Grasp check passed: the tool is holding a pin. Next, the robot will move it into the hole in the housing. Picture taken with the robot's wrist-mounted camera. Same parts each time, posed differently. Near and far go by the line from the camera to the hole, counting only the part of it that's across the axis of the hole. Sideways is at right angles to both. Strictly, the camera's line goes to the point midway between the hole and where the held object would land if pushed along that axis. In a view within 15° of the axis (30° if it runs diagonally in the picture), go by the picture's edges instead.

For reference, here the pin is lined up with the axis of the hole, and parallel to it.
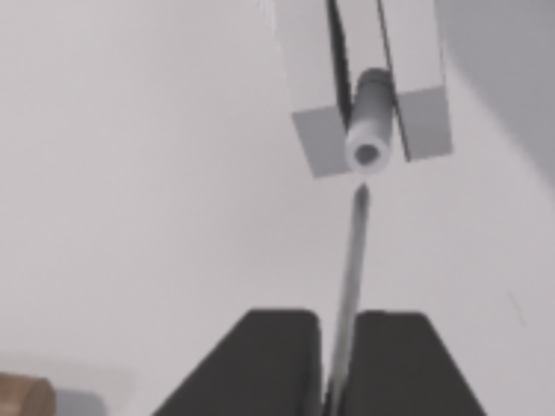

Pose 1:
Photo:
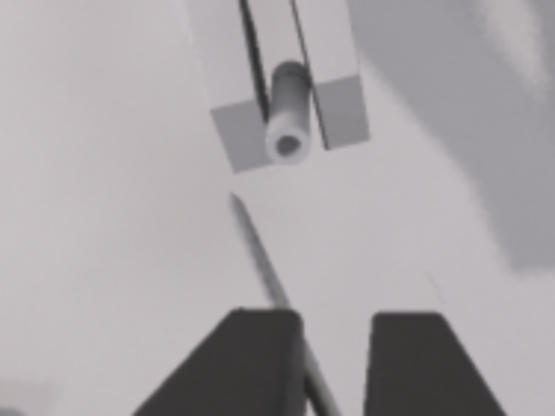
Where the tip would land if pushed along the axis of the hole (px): (236, 148)

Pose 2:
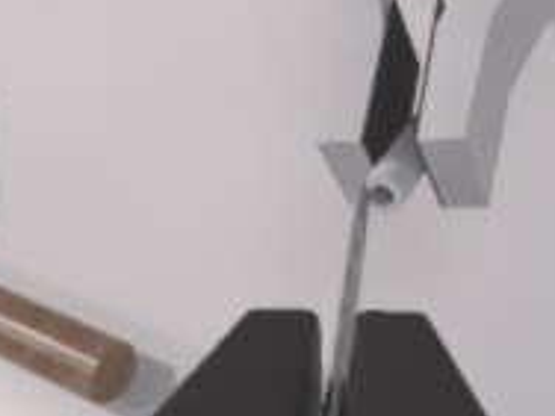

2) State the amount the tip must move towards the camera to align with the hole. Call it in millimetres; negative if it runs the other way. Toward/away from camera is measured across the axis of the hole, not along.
-5.2
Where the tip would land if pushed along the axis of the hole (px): (378, 162)

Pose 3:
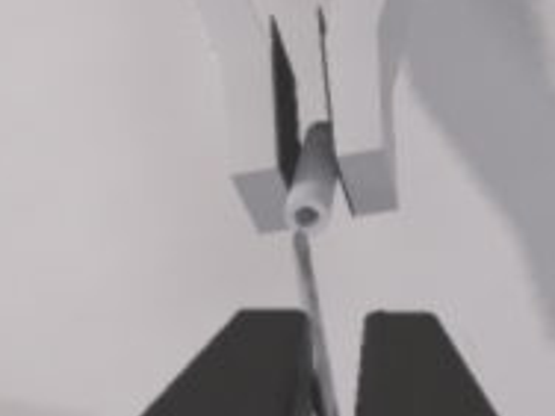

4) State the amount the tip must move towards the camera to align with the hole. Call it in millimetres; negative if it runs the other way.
-1.8
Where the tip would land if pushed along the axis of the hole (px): (303, 207)

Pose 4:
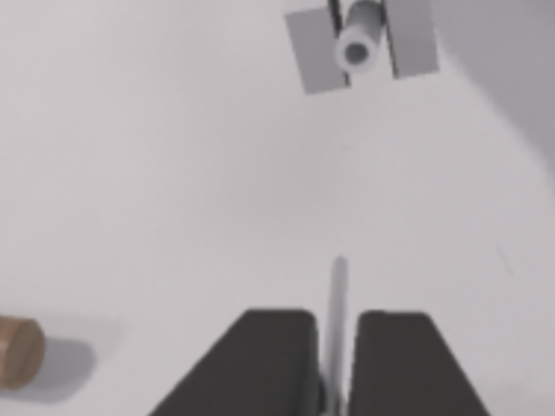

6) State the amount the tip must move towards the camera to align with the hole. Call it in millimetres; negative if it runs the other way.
+26.5
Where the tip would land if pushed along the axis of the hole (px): (351, 197)

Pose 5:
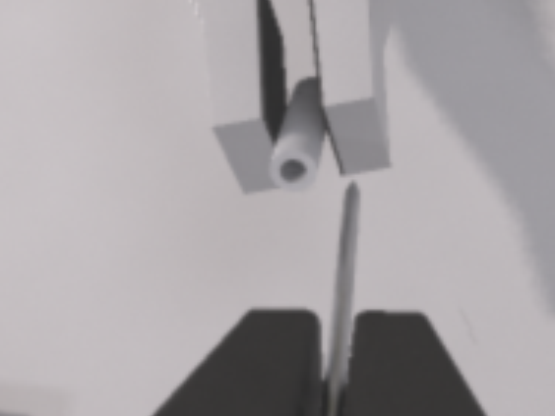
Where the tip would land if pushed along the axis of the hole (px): (353, 180)

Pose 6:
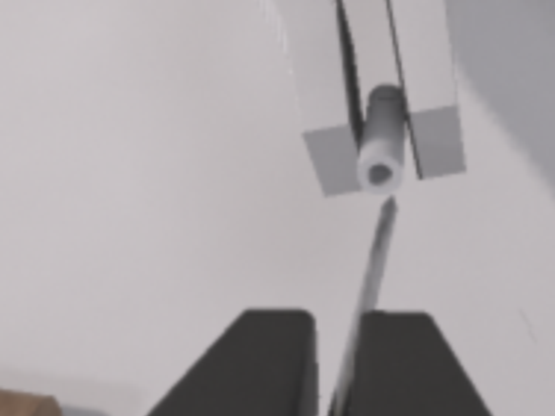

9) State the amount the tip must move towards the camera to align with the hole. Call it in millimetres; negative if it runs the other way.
0.0
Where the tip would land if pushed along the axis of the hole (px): (394, 176)

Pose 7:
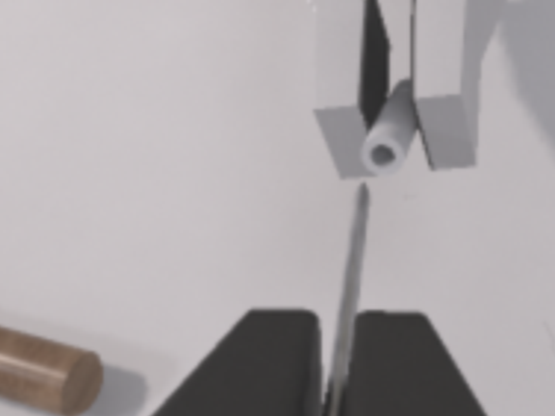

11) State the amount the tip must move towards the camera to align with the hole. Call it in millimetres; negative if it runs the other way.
-1.9
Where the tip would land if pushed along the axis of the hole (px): (382, 144)
